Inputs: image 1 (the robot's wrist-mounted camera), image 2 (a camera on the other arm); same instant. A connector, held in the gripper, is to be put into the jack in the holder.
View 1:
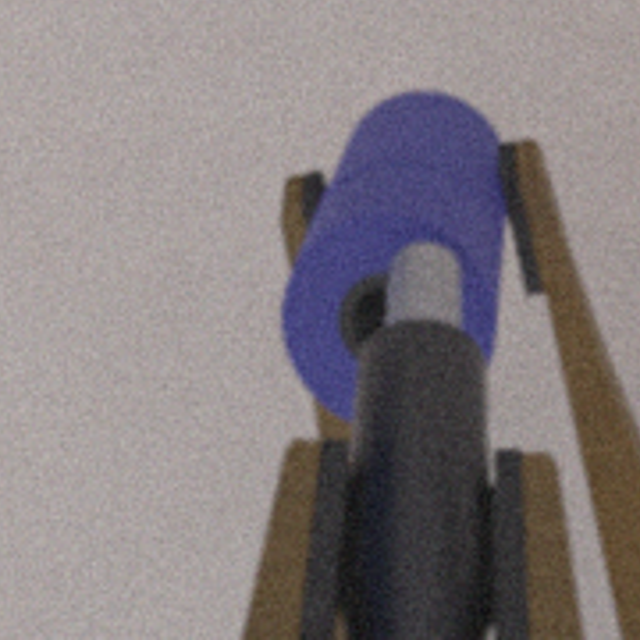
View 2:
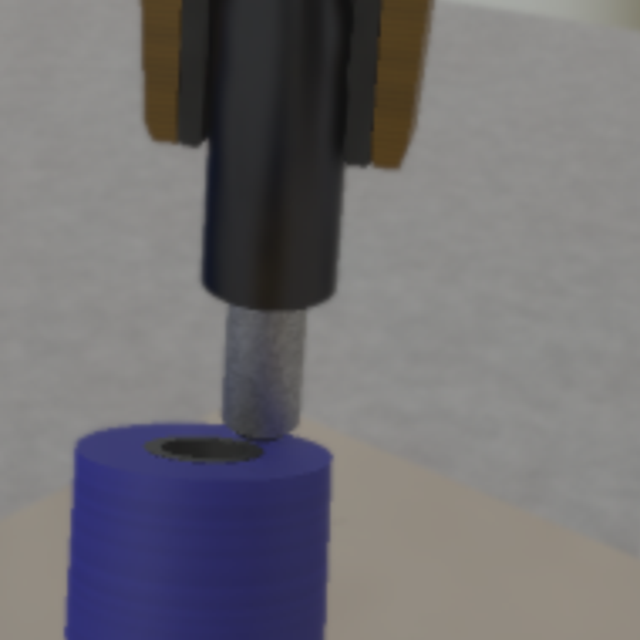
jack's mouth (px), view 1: (388, 322)
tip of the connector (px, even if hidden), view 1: (424, 265)
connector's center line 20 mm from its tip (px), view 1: (419, 473)
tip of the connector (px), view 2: (259, 427)
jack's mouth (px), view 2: (204, 449)
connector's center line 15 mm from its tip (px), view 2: (272, 226)
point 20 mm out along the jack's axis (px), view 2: (218, 147)
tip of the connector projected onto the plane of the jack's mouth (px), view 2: (259, 438)
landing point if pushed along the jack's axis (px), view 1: (425, 261)

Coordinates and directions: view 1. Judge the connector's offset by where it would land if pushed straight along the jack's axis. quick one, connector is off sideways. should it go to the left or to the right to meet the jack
to the left

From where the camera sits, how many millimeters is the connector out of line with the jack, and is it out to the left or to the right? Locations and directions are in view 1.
1.8 mm, to the right

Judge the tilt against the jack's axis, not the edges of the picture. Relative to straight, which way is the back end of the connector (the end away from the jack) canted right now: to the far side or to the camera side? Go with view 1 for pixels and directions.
Far side

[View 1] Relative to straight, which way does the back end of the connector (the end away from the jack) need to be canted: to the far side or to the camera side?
Camera side

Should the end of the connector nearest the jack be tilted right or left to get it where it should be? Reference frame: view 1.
right

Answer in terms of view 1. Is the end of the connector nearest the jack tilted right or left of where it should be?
left

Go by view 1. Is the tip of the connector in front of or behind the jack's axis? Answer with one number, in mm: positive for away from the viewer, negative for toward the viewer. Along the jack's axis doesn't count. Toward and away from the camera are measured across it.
-5.5

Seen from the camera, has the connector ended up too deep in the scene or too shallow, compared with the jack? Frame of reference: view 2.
Too deep

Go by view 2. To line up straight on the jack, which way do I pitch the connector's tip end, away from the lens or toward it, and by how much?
Toward the lens, 19°

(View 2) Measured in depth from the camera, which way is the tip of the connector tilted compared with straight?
Away from the camera
